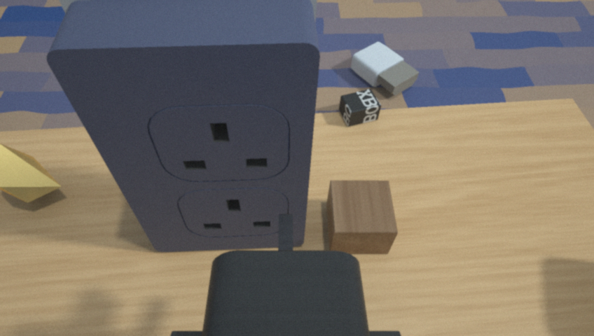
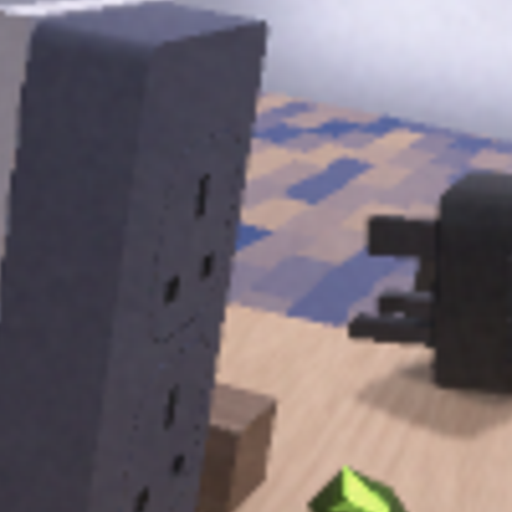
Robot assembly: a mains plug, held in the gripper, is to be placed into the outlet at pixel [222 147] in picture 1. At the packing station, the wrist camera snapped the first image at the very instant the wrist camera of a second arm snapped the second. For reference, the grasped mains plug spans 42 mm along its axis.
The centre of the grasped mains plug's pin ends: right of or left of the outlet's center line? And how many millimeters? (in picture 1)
Right, 20.3 mm
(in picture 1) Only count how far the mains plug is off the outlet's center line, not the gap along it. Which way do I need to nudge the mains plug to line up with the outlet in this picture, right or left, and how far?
Left, 20.3 mm
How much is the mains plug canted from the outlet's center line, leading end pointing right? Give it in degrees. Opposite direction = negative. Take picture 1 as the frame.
3
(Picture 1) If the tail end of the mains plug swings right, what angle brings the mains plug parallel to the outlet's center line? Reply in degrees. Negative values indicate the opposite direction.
3
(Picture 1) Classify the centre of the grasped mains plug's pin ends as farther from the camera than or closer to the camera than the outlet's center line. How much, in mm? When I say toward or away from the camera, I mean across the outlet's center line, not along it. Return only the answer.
Farther, 3.7 mm
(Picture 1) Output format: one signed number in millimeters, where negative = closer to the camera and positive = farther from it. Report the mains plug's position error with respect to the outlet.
3.7
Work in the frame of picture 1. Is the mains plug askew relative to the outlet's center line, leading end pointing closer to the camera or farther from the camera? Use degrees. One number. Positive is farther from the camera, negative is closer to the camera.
8
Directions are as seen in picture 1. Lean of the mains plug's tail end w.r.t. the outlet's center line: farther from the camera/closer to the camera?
Closer
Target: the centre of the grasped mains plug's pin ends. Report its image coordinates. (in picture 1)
[285, 236]
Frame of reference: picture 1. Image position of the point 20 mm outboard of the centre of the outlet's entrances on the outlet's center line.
[220, 196]
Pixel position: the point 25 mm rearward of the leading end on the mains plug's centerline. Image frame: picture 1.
[285, 313]
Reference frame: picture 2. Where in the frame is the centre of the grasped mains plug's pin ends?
[367, 269]
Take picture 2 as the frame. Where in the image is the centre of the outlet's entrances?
[196, 233]
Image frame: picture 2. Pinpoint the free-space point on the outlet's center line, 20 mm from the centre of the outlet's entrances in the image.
[291, 254]
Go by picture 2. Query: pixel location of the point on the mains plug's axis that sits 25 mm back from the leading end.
[485, 279]
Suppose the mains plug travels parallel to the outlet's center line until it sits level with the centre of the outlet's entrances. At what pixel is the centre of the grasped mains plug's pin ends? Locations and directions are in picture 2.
[223, 237]
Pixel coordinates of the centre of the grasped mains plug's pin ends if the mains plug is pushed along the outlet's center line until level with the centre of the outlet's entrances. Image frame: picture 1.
[281, 154]
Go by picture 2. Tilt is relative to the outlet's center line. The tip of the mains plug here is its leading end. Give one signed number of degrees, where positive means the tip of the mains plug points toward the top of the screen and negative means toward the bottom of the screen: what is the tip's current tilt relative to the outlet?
-7
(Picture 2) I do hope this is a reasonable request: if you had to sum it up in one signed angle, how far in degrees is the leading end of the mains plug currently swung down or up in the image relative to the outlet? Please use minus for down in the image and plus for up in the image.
-7°
